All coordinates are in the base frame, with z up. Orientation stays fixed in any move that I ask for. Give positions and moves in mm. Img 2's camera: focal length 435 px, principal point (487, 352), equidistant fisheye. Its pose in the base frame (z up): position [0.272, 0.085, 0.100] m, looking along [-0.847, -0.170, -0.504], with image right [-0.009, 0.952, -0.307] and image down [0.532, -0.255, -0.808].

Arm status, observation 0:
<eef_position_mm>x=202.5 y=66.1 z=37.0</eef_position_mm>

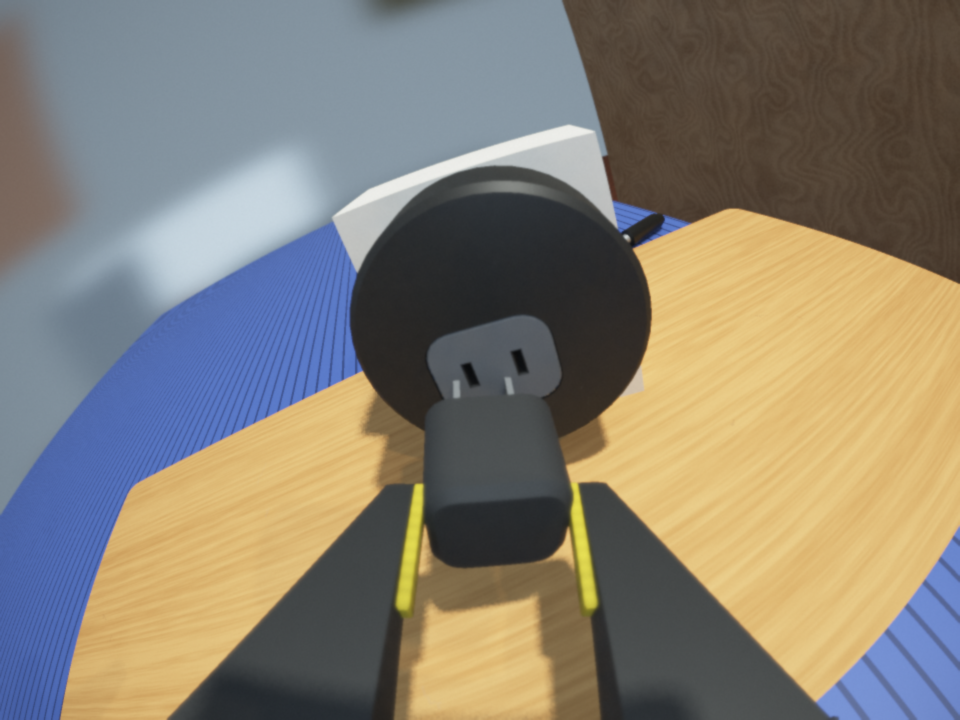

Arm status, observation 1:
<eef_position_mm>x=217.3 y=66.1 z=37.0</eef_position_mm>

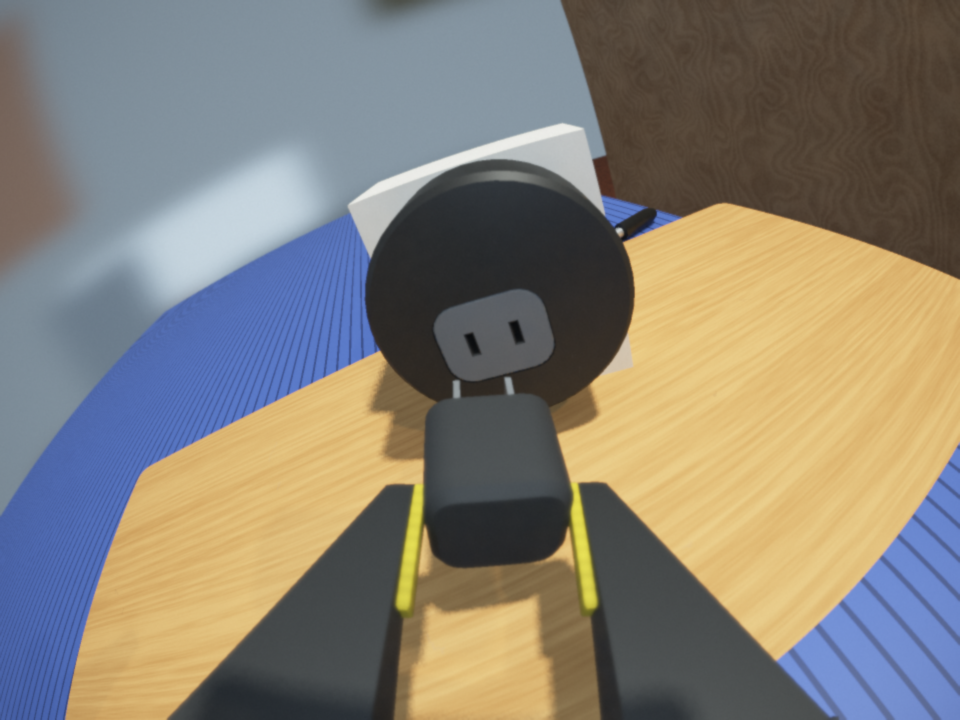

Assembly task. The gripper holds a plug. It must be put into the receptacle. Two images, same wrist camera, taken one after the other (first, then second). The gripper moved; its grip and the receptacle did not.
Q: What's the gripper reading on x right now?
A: 217.3 mm
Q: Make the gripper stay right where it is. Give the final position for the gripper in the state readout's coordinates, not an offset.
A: x=217.3 y=66.1 z=37.0
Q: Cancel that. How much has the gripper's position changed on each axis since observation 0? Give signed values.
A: x=14.8 y=0.0 z=0.0
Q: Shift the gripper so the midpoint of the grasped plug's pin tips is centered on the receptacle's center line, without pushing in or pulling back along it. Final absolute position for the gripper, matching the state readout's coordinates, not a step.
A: x=217.3 y=70.7 z=41.0
